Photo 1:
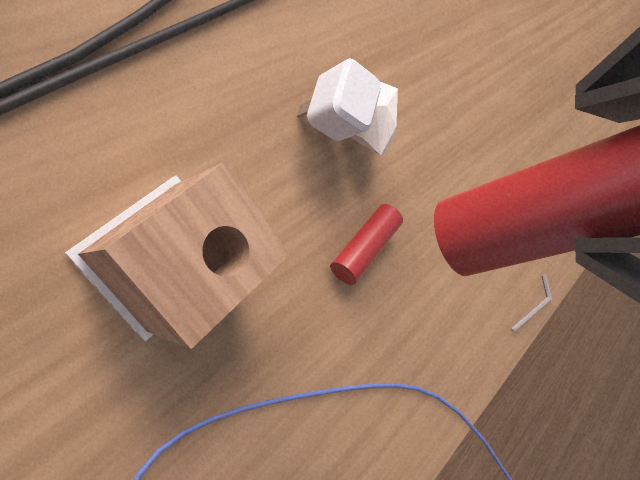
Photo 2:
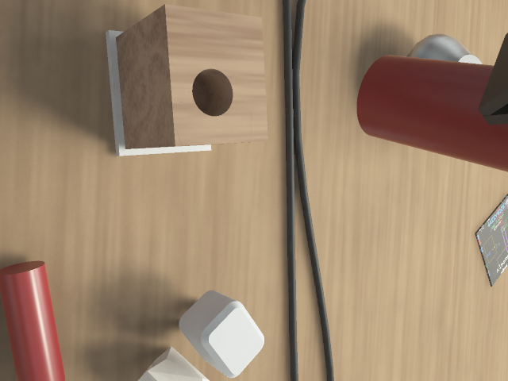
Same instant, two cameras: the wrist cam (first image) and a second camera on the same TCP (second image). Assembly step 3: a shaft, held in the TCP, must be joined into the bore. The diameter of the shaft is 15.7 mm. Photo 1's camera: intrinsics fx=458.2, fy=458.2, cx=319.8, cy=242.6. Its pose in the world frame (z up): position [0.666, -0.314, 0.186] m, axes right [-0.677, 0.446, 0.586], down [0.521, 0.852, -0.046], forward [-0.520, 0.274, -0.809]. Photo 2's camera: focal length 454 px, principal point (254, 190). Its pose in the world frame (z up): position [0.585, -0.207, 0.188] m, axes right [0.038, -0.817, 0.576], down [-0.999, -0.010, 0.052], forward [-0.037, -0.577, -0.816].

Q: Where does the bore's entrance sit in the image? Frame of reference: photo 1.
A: (226, 251)

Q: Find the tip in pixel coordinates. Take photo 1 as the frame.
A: (456, 237)

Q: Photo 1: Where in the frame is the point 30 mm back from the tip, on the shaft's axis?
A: (633, 183)

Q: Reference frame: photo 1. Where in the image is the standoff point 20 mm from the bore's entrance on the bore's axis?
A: (256, 248)

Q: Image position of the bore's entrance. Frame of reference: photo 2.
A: (213, 92)

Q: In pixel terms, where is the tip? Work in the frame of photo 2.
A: (382, 96)

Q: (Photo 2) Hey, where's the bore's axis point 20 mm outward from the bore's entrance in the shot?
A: (246, 84)

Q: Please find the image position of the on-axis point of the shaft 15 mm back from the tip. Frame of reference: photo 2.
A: (455, 110)

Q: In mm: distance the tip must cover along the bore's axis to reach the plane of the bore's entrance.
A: 78.1 mm

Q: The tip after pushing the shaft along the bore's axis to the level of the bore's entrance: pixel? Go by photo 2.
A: (194, 123)

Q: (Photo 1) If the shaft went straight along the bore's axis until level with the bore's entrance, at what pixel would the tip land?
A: (263, 250)

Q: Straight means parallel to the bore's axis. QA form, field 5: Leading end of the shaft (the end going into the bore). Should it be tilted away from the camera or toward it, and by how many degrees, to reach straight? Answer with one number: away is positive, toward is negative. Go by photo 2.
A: 1.8°

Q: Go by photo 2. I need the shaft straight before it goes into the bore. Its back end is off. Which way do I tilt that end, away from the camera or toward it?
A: Toward the camera.

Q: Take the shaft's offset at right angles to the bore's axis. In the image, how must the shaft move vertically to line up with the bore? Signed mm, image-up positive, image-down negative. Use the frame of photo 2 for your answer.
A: +9.0 mm

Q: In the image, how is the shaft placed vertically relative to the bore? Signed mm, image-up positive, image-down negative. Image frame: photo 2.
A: -9.0 mm

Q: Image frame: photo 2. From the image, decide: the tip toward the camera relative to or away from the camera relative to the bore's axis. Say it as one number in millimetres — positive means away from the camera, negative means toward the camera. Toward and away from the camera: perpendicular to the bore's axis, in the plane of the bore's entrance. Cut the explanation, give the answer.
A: -9.6

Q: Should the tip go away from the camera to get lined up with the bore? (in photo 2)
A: yes

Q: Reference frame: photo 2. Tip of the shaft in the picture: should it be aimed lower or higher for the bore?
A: lower

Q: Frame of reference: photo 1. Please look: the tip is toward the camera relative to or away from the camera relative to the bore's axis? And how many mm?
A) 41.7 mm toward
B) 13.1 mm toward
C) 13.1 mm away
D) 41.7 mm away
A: C

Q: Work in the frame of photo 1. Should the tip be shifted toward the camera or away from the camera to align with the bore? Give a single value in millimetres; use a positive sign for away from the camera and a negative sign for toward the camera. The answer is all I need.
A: -13.1
